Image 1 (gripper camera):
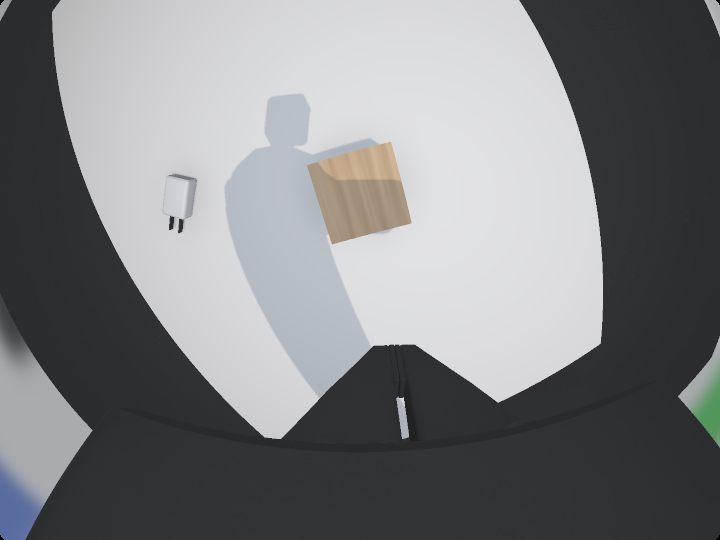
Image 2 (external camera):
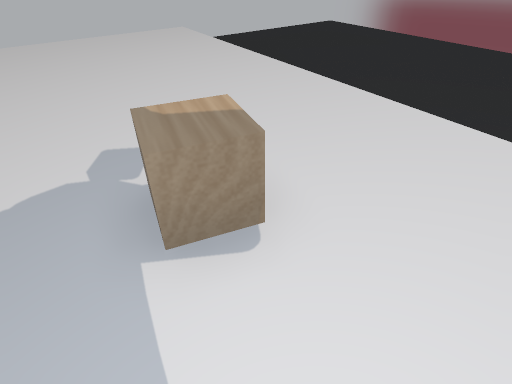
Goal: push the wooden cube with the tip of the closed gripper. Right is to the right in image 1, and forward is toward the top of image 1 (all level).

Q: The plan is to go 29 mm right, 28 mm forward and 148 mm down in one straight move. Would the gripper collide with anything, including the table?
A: Yes.
